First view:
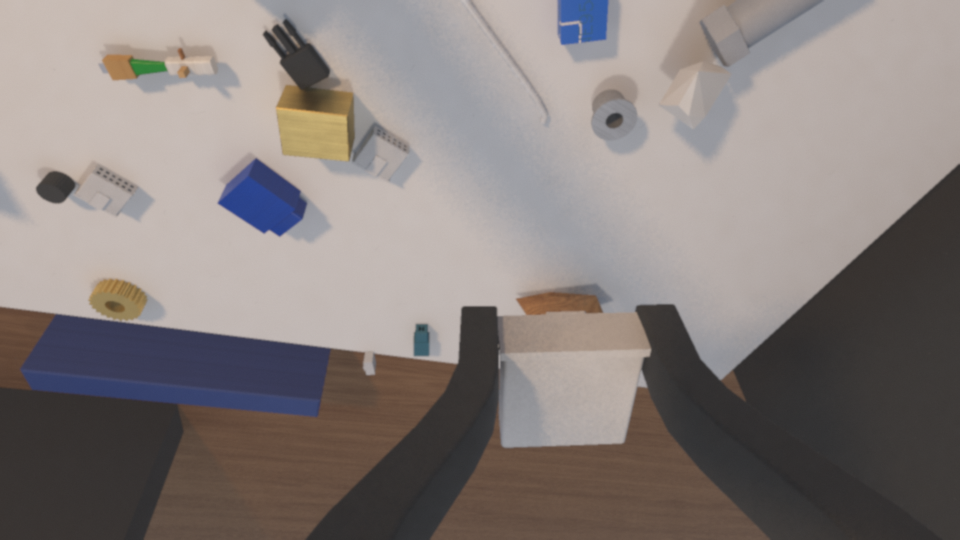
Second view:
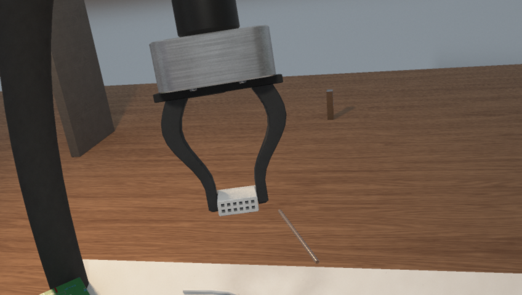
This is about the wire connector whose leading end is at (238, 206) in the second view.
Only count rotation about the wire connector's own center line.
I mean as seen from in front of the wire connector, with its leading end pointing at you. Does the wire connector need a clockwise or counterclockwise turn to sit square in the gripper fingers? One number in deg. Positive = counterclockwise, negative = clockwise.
2
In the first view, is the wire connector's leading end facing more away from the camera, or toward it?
Away
